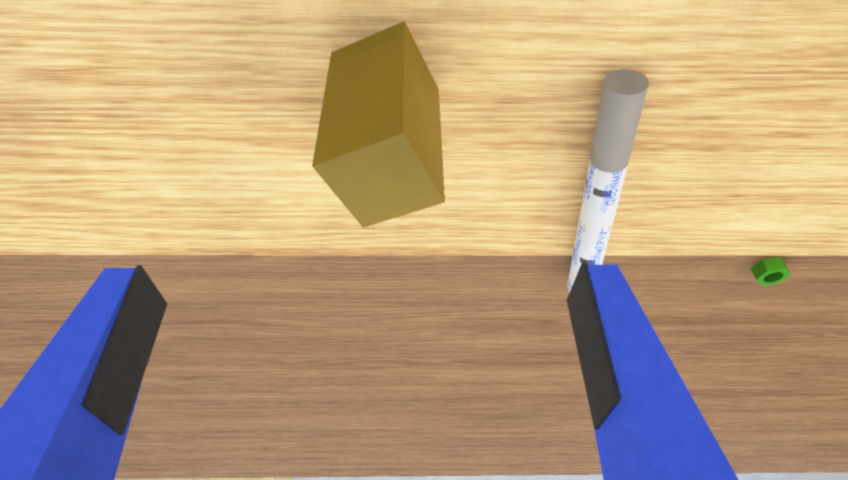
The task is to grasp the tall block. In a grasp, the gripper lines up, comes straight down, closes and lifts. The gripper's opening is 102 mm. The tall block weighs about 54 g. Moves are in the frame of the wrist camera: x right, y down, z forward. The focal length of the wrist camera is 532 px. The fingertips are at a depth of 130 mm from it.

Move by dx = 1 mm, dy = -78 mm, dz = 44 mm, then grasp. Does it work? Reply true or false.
false

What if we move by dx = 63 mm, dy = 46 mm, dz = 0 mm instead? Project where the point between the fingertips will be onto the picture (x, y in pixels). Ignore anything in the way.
[624, 469]

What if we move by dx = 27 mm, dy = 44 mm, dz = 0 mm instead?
[474, 462]

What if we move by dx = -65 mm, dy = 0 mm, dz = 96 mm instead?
[237, 264]

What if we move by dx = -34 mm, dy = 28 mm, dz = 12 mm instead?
[243, 385]

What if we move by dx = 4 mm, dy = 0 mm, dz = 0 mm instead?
[382, 283]

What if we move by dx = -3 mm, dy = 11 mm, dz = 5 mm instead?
[357, 323]

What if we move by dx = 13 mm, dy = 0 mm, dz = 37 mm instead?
[420, 273]

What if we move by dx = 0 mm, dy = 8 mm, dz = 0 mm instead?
[365, 316]
